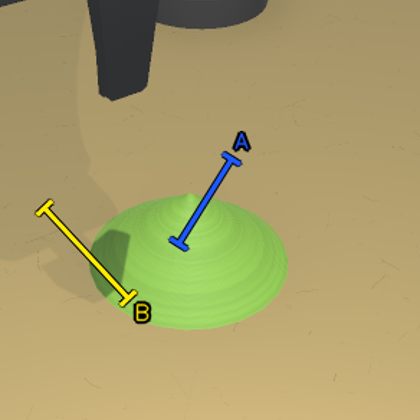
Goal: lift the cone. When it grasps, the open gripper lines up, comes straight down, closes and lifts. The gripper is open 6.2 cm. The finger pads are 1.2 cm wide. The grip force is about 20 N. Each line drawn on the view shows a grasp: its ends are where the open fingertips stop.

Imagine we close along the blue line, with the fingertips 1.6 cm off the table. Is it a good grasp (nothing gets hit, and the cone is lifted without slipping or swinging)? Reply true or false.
false
